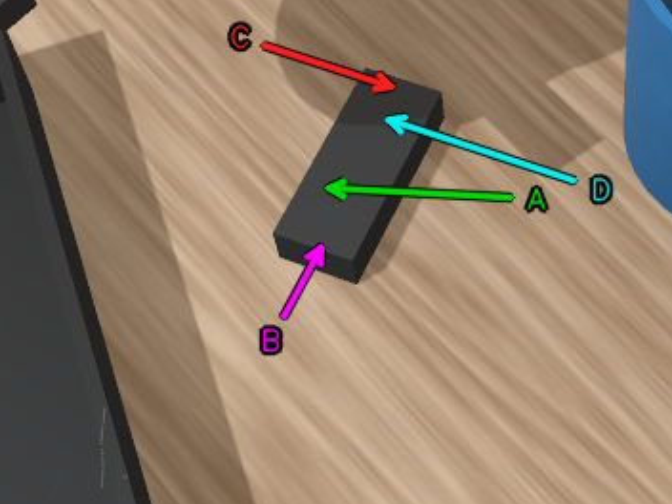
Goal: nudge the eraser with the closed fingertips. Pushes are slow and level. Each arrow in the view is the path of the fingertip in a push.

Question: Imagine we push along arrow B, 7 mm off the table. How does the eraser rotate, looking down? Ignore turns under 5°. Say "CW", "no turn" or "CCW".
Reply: no turn
